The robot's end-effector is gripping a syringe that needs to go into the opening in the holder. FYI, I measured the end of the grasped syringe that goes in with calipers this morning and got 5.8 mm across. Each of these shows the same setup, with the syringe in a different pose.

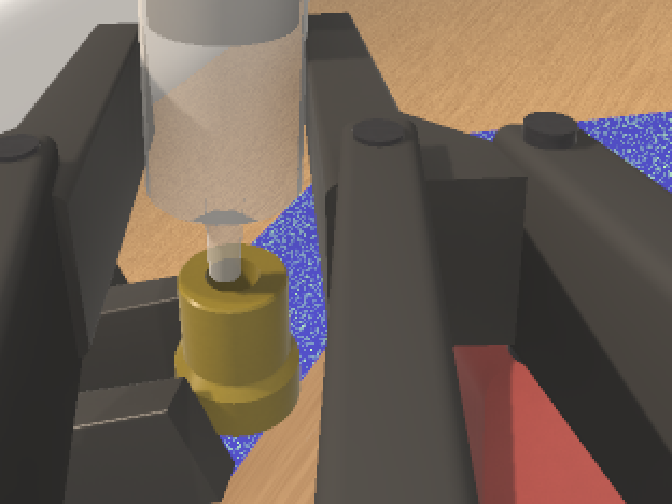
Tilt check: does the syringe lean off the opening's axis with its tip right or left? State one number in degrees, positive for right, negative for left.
-3
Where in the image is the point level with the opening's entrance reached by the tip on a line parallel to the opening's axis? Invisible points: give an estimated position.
(225, 285)

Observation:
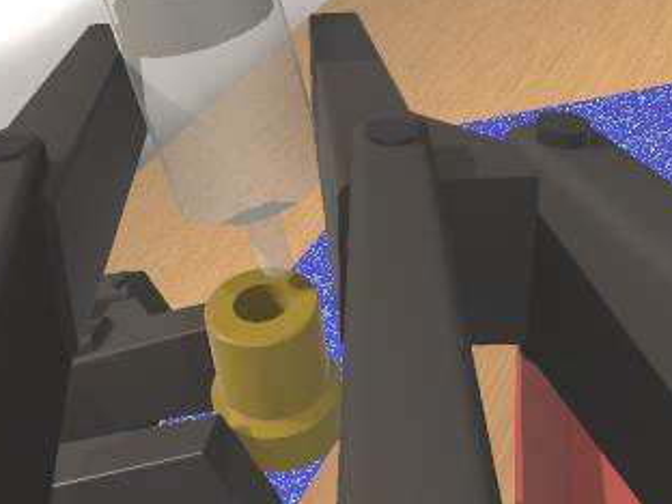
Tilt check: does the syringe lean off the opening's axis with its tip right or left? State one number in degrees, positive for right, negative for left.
7
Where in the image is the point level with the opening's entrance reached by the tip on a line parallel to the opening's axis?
(280, 282)
